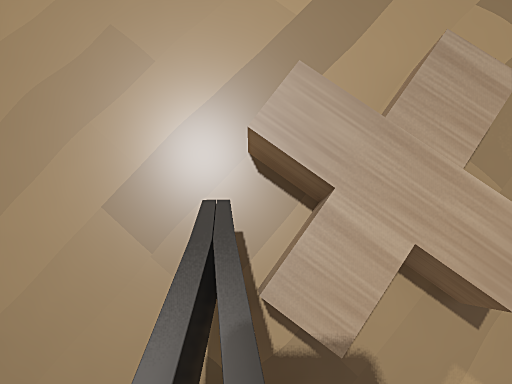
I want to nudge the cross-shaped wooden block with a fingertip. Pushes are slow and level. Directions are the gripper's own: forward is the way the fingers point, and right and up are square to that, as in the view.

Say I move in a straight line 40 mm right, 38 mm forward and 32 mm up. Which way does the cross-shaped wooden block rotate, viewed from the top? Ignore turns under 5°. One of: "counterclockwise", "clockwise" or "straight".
clockwise

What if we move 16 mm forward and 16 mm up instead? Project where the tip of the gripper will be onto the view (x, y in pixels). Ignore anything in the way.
(218, 158)

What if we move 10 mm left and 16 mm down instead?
(191, 261)

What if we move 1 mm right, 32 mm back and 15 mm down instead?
(218, 349)

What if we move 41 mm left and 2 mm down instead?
(90, 234)
